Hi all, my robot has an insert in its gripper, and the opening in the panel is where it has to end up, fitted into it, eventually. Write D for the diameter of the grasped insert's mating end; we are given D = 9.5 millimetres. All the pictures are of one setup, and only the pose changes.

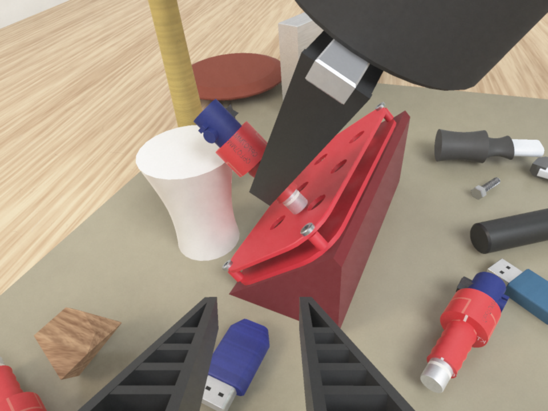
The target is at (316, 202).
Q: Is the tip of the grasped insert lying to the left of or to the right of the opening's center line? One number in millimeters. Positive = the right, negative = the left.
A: -7.1
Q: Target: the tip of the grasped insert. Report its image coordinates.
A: (300, 207)

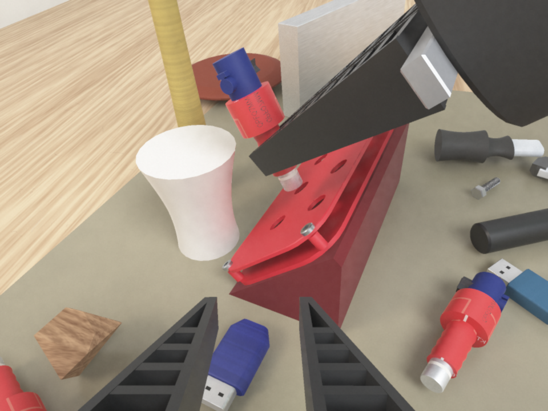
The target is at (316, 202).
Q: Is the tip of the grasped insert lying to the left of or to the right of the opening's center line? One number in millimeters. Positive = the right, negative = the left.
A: -2.7
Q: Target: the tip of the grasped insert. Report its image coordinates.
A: (293, 185)

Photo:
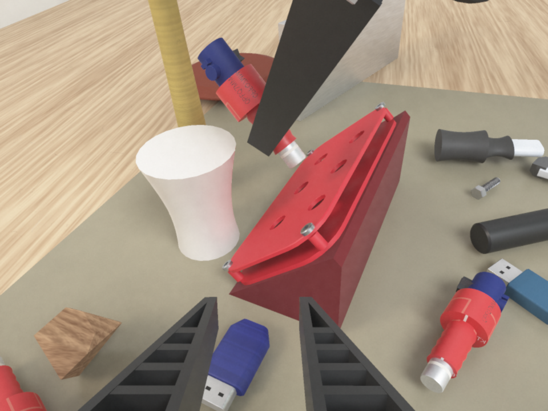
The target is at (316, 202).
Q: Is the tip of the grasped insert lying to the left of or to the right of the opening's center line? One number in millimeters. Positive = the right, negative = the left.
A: 5.9
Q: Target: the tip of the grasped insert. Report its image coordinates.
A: (298, 162)

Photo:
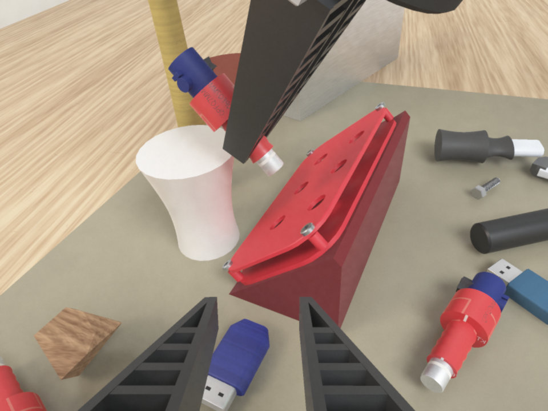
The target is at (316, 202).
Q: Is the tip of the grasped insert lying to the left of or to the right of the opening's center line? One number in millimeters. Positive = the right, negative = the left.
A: -3.7
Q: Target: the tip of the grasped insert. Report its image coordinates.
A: (276, 169)

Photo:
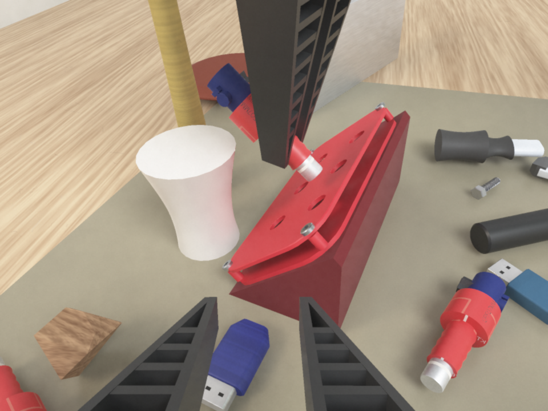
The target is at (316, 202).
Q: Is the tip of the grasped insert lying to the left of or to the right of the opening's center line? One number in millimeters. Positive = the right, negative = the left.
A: 8.3
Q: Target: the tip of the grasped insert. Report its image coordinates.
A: (315, 174)

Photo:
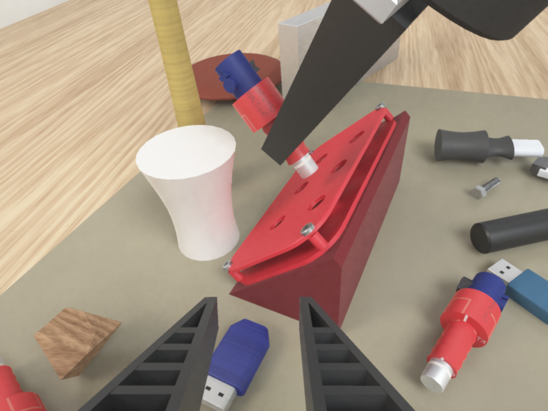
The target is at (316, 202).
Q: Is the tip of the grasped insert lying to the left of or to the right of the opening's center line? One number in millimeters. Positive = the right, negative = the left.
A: 7.1
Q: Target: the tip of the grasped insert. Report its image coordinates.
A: (310, 173)

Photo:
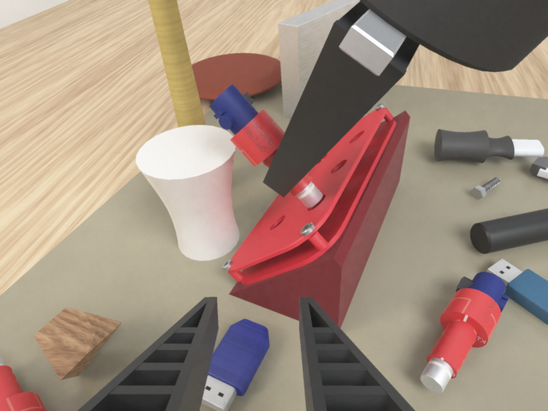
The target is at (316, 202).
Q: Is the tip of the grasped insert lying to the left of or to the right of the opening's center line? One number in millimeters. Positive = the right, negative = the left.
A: 0.0
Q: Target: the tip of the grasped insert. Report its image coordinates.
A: (315, 201)

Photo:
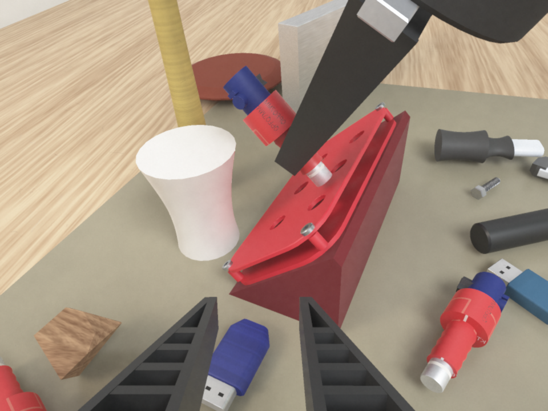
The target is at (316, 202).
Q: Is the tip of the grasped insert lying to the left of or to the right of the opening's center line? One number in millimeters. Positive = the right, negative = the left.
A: 9.9
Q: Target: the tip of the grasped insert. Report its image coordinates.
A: (324, 180)
